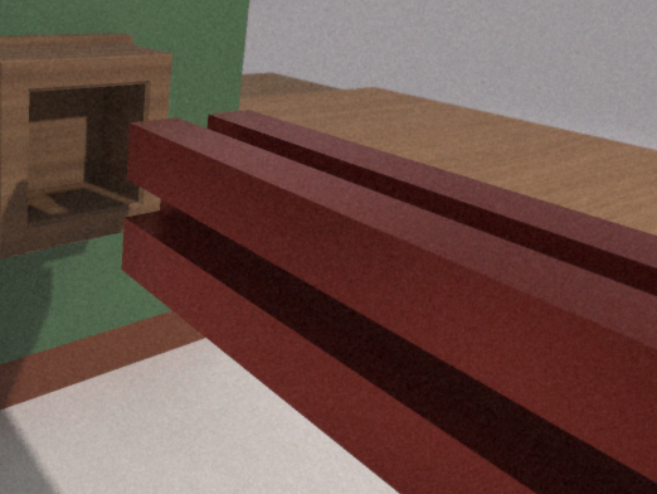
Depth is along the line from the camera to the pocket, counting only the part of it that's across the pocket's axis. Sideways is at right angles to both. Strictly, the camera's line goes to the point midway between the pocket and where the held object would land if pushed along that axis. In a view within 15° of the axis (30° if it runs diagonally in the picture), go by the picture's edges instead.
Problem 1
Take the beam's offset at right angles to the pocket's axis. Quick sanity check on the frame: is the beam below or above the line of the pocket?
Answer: Above

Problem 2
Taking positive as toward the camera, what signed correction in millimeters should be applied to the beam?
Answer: +5.2 mm

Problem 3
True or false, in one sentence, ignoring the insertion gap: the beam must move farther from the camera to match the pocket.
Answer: False, it must not move farther from the camera.
